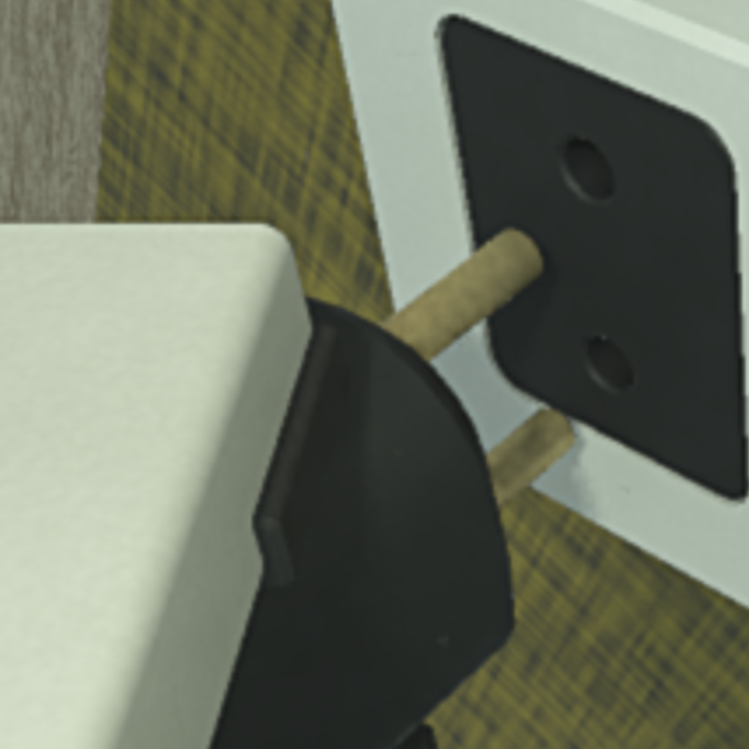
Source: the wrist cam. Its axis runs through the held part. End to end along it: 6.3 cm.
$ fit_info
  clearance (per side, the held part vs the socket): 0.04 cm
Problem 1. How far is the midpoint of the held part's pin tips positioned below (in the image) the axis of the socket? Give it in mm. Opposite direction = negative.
+2

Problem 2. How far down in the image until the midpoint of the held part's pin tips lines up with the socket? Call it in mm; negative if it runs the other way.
-2

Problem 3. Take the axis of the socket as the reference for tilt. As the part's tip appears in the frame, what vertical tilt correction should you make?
Tip tilted down

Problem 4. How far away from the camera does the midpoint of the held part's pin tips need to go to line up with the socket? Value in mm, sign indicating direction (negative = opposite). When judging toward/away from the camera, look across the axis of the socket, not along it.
-9

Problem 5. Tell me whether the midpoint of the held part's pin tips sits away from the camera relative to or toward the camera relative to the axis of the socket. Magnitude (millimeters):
9 mm away

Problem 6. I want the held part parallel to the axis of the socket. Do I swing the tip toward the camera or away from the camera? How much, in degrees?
1 deg away
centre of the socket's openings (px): [597, 272]
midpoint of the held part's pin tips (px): [543, 341]
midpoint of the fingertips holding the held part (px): [242, 568]
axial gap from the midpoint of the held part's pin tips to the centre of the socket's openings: 2 mm
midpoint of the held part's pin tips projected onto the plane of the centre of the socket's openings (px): [562, 327]
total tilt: 3 deg
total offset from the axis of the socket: 9 mm
